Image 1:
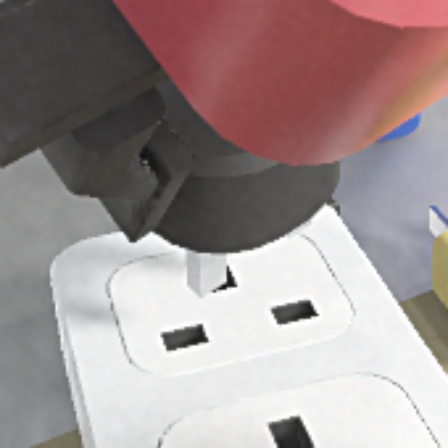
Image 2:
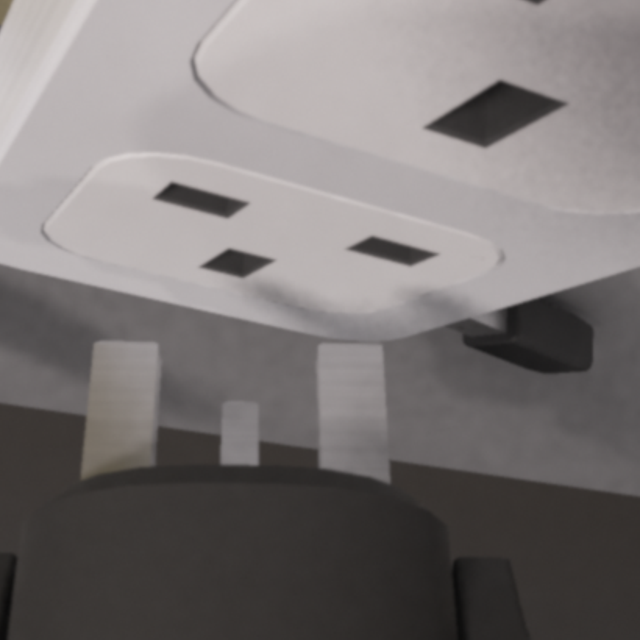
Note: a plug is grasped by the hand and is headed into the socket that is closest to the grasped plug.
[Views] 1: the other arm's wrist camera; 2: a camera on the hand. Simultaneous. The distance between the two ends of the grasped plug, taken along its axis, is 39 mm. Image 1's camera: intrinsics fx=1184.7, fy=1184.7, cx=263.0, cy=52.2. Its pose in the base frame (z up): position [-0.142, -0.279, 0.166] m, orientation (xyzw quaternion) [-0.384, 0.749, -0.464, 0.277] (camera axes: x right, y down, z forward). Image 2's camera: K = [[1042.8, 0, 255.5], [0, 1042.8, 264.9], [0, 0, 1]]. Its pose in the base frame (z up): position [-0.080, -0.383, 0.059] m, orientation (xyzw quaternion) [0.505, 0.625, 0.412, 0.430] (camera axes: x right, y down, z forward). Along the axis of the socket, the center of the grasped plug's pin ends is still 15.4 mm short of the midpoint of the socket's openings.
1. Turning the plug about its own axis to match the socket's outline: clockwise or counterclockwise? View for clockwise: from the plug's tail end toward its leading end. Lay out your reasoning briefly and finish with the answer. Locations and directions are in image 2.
Across its leading end, its midline runs from [109, 386] to [371, 388]
Matched to the socket, that would run from [114, 362] to [354, 409]
So it's rolled about 25° counterclockwise
=> clockwise

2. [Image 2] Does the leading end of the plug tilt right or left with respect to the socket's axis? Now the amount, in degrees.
6° left

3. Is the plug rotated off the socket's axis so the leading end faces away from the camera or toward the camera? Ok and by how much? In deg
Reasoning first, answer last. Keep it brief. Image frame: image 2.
If it were straight, the plug would be seen about 80° from end-on
It's seen about 67° from end-on
Its tail end leans 80 - 67 = 13° toward the camera, so its leading end points away from the camera
=> 13° away
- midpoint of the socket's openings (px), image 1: [227, 296]
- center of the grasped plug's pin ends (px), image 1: [219, 228]
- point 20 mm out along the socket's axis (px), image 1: [219, 211]
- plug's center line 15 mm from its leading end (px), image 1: [218, 173]
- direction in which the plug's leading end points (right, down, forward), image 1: [-0.01, 0.78, 0.63]
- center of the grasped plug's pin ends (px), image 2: [240, 387]
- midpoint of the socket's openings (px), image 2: [262, 248]
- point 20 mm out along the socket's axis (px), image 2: [239, 428]
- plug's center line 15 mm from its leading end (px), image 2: [237, 524]
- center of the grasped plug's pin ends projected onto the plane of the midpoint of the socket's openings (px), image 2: [257, 251]
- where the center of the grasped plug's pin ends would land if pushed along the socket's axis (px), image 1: [225, 292]

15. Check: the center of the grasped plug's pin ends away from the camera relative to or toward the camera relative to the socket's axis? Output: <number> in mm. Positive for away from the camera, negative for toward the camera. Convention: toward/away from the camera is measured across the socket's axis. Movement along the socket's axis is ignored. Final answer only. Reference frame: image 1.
+1.4
